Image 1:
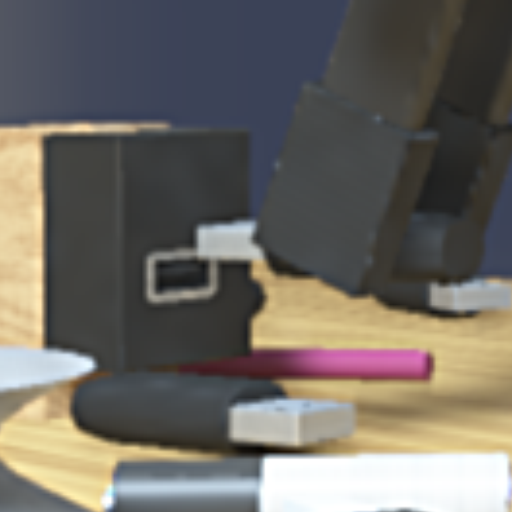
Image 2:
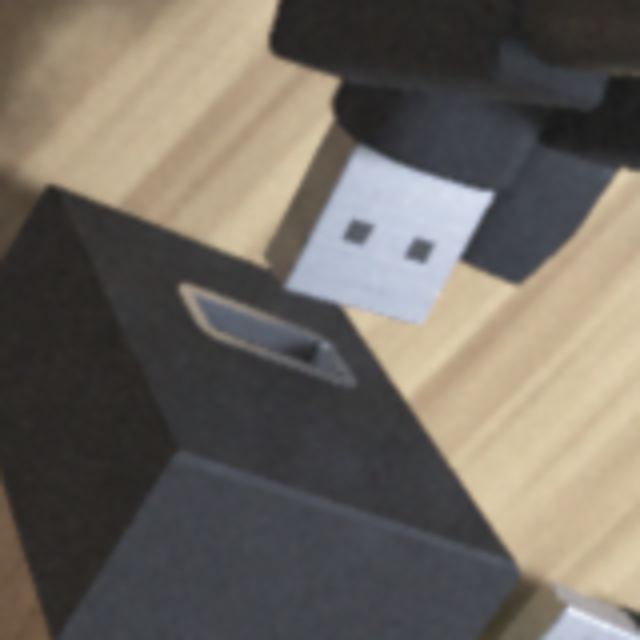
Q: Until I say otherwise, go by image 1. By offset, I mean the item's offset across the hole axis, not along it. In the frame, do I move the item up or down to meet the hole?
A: down
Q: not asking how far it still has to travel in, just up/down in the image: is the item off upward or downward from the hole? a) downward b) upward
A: b
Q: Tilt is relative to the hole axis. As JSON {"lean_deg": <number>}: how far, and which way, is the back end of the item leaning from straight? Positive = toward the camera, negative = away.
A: {"lean_deg": -6}
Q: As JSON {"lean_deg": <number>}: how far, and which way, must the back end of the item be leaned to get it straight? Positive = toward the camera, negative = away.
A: {"lean_deg": 6}
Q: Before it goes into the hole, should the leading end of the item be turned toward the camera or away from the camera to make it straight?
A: away
